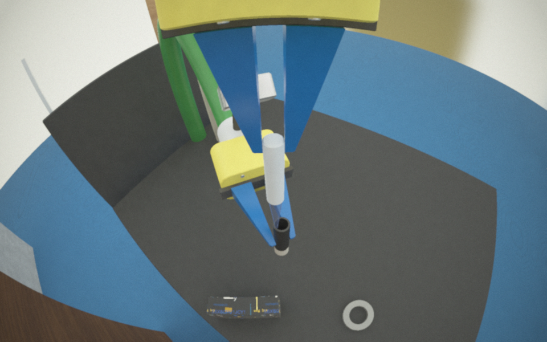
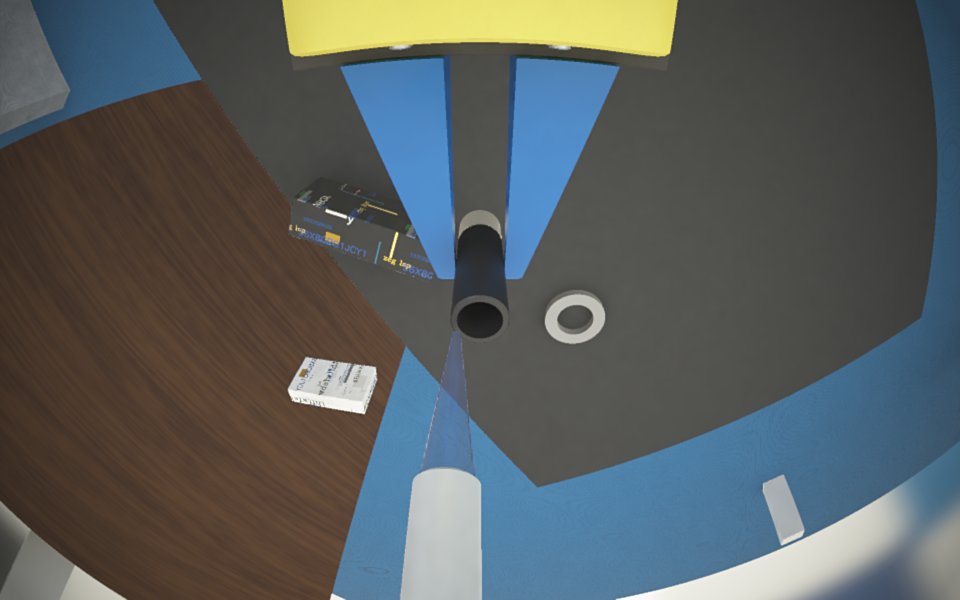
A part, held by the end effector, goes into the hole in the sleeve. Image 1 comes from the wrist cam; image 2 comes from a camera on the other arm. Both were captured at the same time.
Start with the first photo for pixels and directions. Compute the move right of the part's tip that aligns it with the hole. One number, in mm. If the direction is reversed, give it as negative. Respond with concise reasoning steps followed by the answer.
Tip at [276, 227], hole at [281, 224]
Gap along the axis ≈ 2.6 mm
Pushed straight in, it lands at [276, 228]
Its miss has a component of 5.3 px left
Scale that way ≈ 1.01 px/mm
Offset = 5.3 / 1.01 = 5.2 mm
=> 5.2

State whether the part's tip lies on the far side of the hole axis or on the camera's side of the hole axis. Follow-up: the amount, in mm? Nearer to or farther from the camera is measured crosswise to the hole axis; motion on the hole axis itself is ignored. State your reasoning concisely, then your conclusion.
The first photo: tip at [276, 227], hole at [281, 224]
The second photo: tip at [456, 333], hole at [479, 320]
Let g be the gap along the axis, d the offset away from the first photo's camera, and s the offset to the right in the first photo
s ≈ -5.2 mm
In the first photo it looks -3.3 mm out along the axis: 0.49 g + 0.87 d + 0.02 s = -3.3
In the second photo it looks 3.7 mm out along the axis: 0.61 g - 0.73 d + 0.3 s = 3.7
Solving: g = 2.5 mm, d = -5.1 mm
=> 5.1 mm to the camera's side
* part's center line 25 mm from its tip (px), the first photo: [275, 214]
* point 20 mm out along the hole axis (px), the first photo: [281, 213]
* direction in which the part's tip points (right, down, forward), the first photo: [0.03, 0.68, 0.73]
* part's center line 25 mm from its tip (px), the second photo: [452, 398]
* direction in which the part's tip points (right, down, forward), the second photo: [0.00, -0.57, 0.82]
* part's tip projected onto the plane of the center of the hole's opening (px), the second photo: [457, 328]
